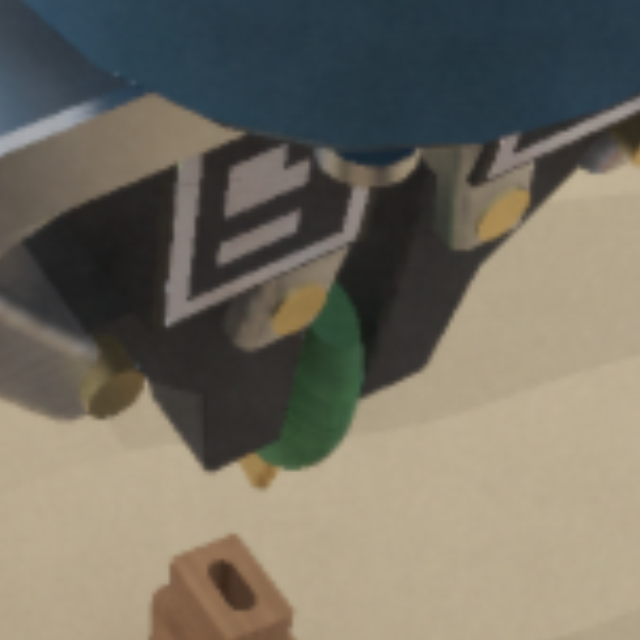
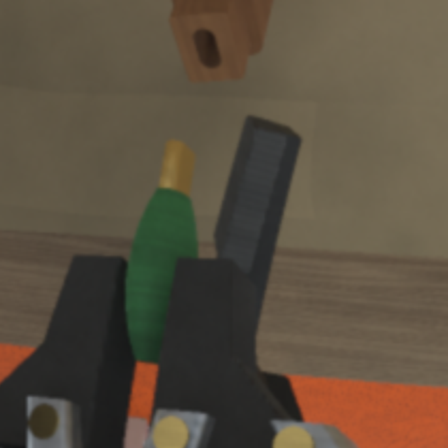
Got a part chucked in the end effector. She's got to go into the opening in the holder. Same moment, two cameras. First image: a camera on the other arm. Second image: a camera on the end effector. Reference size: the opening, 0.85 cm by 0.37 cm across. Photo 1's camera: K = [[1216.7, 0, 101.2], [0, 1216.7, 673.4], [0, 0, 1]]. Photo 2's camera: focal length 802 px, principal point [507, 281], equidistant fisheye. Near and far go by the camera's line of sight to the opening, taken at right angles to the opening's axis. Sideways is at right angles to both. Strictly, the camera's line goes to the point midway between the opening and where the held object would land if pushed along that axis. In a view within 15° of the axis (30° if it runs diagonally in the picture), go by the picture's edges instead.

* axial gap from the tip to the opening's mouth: 20.8 mm
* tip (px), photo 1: [250, 459]
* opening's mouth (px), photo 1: [231, 585]
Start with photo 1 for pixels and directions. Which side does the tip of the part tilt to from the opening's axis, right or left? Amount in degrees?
8 deg left
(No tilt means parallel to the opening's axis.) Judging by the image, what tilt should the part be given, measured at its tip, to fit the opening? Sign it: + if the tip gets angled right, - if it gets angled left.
8°
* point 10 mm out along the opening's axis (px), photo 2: [195, 94]
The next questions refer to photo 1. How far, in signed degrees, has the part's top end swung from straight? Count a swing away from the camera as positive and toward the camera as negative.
-20°
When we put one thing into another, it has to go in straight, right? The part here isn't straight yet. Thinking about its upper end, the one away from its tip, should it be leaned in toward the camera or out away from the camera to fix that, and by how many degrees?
Out away from the camera, 20 degrees.
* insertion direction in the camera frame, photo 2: [-0.06, -0.85, 0.52]
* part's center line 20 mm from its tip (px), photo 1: [296, 367]
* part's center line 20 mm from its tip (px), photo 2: [161, 289]
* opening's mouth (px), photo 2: [207, 48]
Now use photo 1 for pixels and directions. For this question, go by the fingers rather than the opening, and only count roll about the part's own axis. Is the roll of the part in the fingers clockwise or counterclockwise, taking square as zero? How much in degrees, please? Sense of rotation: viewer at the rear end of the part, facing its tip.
3 deg clockwise
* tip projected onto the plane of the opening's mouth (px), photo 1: [231, 585]
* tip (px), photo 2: [181, 148]
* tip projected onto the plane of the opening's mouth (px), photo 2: [207, 48]
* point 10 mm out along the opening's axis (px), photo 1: [240, 528]
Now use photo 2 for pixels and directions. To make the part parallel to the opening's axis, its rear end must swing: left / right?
left
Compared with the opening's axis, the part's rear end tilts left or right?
right
